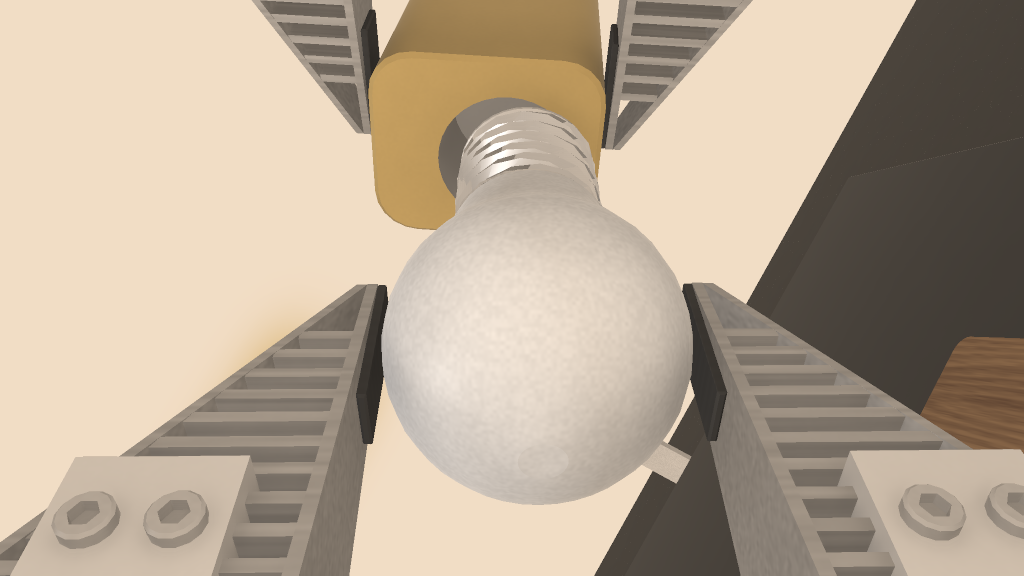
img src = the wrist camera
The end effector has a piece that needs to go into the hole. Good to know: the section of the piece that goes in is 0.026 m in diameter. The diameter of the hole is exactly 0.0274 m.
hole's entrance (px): [507, 162]
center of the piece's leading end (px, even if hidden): [525, 166]
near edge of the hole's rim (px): [514, 97]
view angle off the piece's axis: 27.7°
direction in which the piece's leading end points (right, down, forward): [-0.01, -0.59, 0.81]
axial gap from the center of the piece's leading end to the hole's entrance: 4.2 mm
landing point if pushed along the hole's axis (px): [526, 156]
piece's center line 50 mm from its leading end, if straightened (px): [509, 333]

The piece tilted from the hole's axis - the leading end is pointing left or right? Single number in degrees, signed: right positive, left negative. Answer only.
-4.2

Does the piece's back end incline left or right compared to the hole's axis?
right

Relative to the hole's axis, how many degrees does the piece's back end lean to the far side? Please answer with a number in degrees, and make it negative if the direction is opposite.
-1.1

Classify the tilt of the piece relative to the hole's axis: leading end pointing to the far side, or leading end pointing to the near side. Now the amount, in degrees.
far side, 1.1°

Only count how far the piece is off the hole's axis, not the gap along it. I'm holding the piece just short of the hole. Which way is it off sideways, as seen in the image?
Right.

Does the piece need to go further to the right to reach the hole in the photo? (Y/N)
N

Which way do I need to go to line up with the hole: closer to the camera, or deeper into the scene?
Deeper into the scene.

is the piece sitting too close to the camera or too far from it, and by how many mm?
too close to the camera, 1.9 mm
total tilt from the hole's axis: 4.3°
